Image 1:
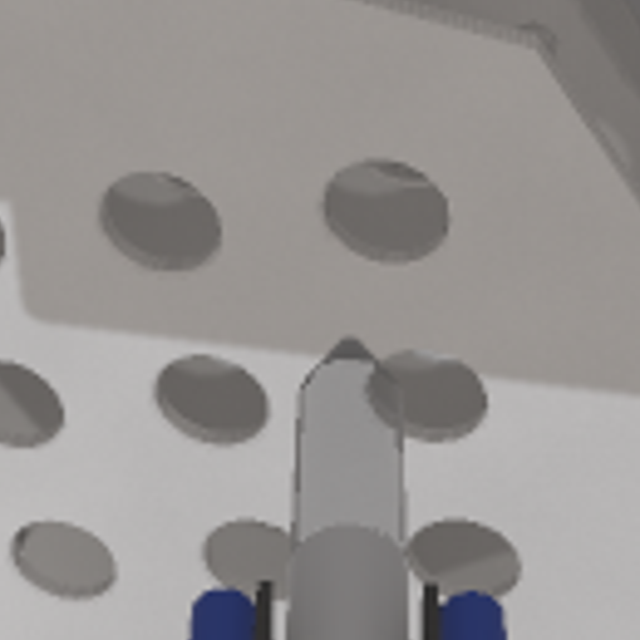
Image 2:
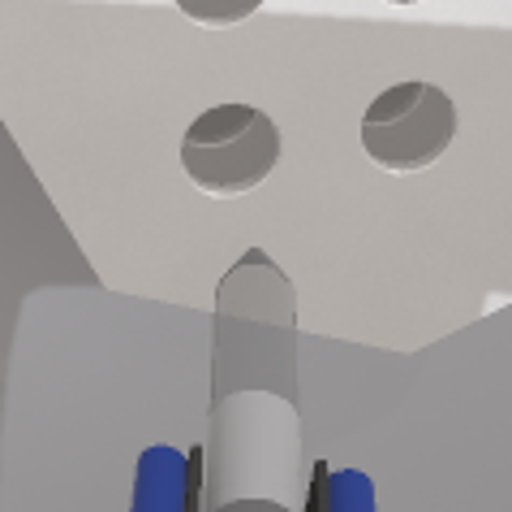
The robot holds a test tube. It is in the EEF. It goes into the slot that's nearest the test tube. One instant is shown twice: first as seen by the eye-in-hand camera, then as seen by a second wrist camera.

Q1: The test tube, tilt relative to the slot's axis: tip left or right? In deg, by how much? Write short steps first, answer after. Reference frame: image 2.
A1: Tip at [255, 254]
30 mm back along its center line: [253, 424]
If it were straight, that would be at [309, 406]
The difference has a component of 58.2 px left
At about 9.73 px/mm, that's 58.2 / 9.73 = 6.0 mm
Its tail end leans asin(6.0 / 30) = 12° that way, so its tip points right
So: 12° right
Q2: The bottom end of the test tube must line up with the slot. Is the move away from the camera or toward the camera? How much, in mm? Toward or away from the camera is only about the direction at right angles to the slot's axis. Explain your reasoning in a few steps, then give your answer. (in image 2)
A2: Image 2: tip at [255, 254], slot at [230, 151]
Image 1: tip at [350, 346], slot at [385, 215]
Let g be the gap along the axis, d the offset away from image 2's camera, and s the offset to the right in image 2
s ≈ -1.5 mm
In image 2 it looks 12.6 mm out along the axis: 0.48 g + 0.87 d + 0.01 s = 12.6
In image 1 it looks 12.5 mm out along the axis: 0.62 g - 0.62 d + 0.48 s = 12.5
Solving: g = 23.1 mm, d = 1.8 mm
So: 1.8 mm toward
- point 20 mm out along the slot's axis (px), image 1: [349, 341]
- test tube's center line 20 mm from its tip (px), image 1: [349, 487]
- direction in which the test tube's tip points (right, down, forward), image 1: [0.02, -0.44, 0.90]
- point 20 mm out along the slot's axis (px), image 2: [258, 226]
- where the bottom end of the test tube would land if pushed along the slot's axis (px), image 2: [223, 165]
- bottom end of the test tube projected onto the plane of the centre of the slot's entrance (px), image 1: [391, 199]
